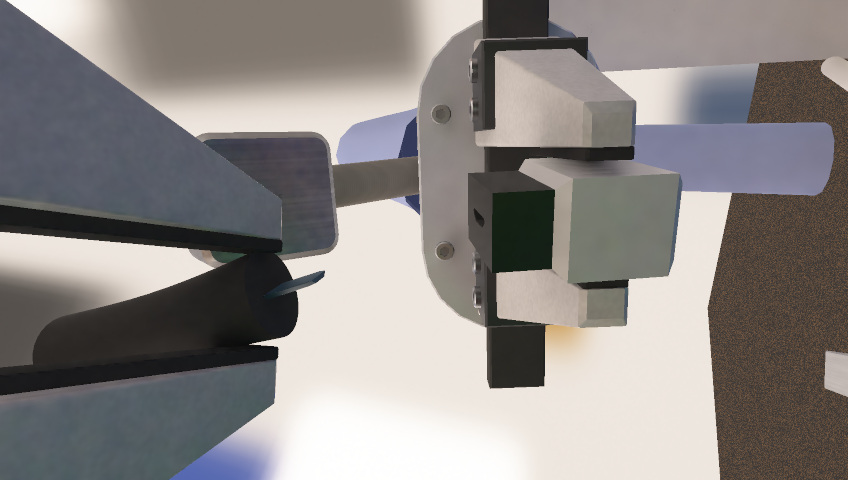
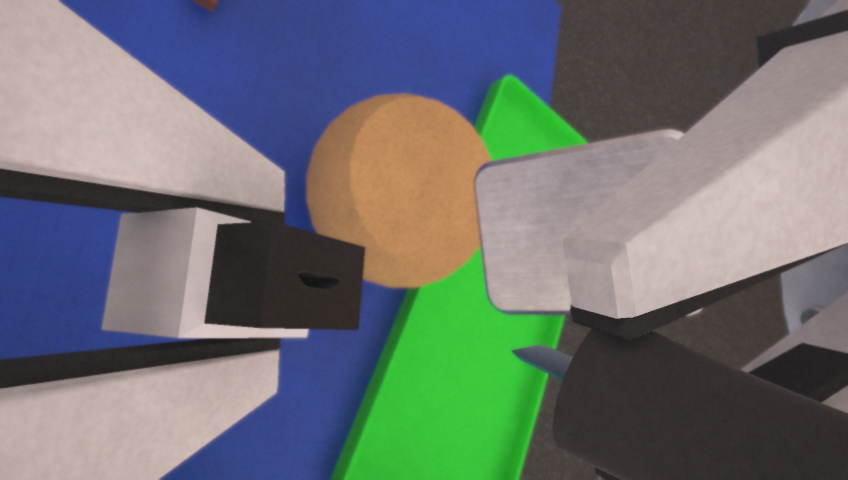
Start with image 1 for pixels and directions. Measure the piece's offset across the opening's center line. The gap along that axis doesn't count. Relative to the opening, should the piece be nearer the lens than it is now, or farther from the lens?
Farther

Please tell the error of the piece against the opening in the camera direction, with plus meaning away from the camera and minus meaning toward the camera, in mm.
-1.8 mm

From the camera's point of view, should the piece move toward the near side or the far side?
Toward the far side.

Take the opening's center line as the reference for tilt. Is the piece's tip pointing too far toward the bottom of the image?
No

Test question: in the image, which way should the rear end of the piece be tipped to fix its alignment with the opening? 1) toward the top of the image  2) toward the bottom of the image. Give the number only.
1

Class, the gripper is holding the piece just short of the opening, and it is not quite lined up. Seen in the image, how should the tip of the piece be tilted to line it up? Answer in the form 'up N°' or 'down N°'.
down 14°

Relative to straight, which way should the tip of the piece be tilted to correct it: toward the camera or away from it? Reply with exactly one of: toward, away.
away

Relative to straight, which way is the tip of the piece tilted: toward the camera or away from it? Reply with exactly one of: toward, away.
toward

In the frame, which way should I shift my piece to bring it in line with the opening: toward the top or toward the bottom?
top

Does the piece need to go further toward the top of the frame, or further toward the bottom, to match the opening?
Further toward the top

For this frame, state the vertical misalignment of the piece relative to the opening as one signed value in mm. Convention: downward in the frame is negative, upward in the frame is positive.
-6.5 mm
